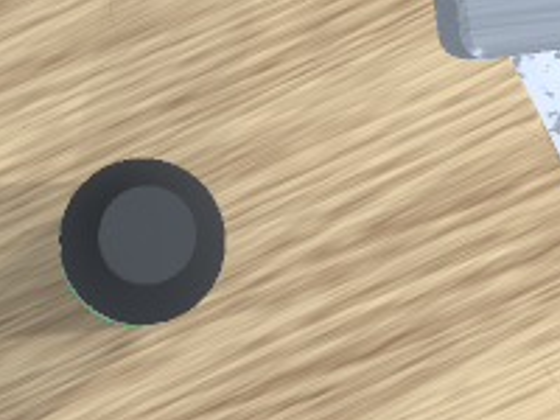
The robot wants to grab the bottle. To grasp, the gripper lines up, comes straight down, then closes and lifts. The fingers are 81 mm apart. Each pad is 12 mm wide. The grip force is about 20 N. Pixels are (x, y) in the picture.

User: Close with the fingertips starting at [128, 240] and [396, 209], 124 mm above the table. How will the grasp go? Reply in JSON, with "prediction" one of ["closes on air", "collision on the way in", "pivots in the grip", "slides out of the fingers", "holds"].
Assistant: {"prediction": "collision on the way in"}
